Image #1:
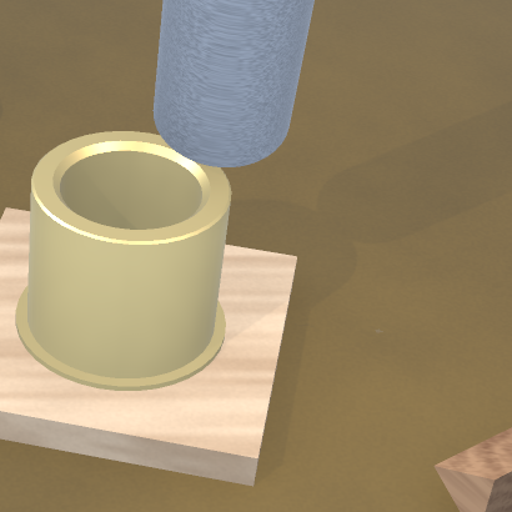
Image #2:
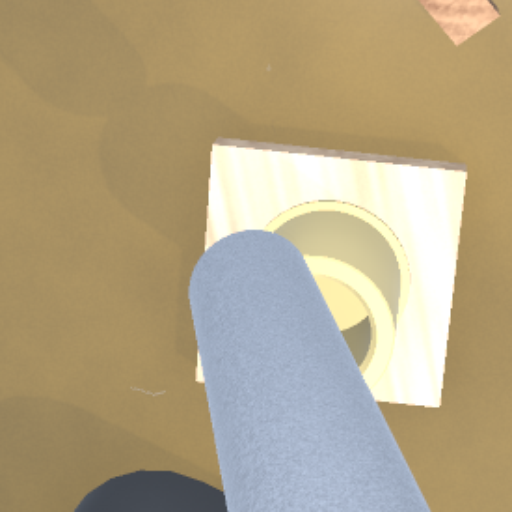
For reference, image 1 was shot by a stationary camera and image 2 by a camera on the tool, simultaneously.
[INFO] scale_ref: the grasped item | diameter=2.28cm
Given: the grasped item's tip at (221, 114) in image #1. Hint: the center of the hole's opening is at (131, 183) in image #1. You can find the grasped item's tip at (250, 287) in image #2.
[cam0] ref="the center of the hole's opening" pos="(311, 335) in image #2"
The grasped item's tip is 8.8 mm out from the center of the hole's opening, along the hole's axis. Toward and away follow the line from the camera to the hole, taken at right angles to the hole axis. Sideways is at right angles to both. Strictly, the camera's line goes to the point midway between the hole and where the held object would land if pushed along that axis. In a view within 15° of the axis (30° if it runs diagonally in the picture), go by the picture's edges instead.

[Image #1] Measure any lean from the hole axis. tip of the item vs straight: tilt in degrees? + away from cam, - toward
+17°

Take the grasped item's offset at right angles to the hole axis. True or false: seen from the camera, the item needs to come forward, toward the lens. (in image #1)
True

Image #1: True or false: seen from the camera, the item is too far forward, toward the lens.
False

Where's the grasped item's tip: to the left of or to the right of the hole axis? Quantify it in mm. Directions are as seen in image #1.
13.7 mm right

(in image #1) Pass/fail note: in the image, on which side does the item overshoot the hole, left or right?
Right
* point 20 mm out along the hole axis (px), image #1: (140, 77)
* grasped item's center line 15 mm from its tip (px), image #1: (230, 51)
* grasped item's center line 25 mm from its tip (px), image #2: (268, 342)
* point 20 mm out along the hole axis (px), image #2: (297, 383)
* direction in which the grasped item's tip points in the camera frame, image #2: [-0.28, -0.17, 0.95]
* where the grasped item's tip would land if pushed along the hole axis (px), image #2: (258, 270)
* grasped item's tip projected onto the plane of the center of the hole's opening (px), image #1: (216, 158)
